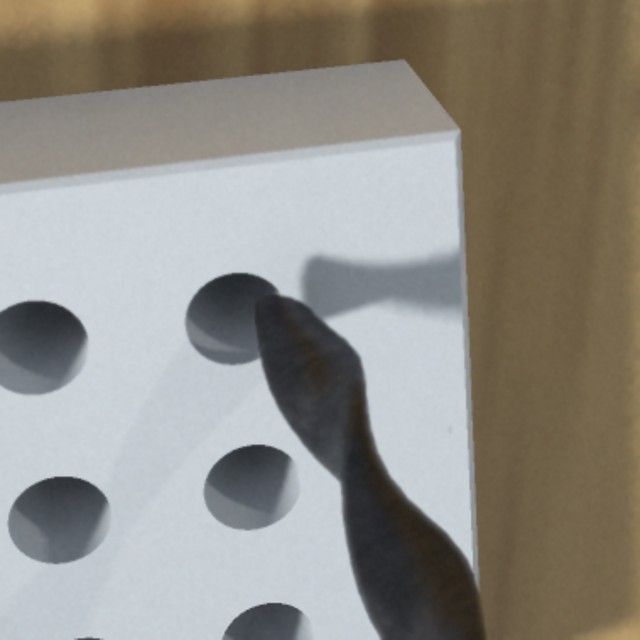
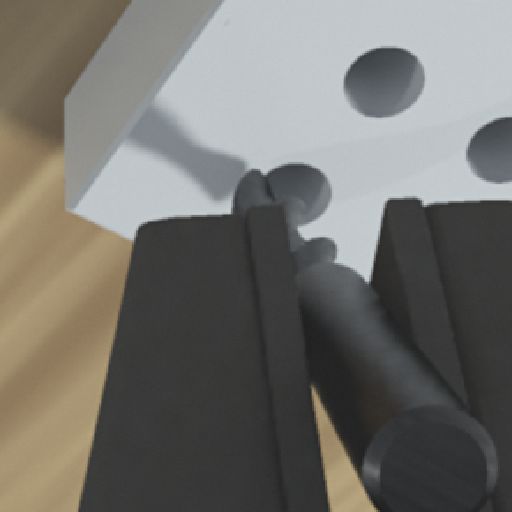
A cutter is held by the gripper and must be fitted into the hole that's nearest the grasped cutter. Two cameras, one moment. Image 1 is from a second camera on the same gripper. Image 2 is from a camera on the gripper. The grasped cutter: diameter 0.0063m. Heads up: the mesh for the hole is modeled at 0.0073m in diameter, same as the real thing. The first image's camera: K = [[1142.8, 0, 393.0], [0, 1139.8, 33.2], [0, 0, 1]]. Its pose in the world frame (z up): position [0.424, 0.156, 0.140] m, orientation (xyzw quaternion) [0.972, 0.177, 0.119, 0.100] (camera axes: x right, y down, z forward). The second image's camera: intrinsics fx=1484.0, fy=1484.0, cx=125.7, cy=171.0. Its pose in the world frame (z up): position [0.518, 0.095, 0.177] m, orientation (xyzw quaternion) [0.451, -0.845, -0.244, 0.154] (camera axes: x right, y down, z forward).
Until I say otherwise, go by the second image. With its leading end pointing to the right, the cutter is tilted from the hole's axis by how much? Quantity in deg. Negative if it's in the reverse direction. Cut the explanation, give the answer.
-5.0
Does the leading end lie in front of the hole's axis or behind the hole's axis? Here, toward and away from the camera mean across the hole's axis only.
In front
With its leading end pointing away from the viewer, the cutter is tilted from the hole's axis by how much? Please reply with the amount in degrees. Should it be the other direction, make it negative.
+23.3
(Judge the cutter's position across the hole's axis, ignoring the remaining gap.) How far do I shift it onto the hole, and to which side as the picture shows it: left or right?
3 mm to the right
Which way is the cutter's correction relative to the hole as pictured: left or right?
Right
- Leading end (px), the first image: (286,315)
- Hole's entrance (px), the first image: (236,319)
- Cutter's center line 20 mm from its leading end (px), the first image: (405,561)
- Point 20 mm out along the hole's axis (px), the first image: (260,490)
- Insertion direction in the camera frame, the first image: [-0.20, -0.24, 0.95]
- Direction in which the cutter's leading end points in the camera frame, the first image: [-0.41, -0.52, 0.75]
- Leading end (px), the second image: (258,202)
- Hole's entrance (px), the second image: (292,196)
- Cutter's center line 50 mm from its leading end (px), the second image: (362,363)
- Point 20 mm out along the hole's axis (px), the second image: (325,334)
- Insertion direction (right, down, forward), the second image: [-0.04, -0.55, 0.83]
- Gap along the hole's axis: 2 mm
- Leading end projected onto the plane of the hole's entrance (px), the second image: (255,188)
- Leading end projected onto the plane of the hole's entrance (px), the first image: (283,300)
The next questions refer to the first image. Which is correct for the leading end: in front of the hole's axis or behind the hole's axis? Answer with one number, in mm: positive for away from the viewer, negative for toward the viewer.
-1
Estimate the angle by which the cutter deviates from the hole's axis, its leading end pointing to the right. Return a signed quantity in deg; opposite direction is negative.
-10.9
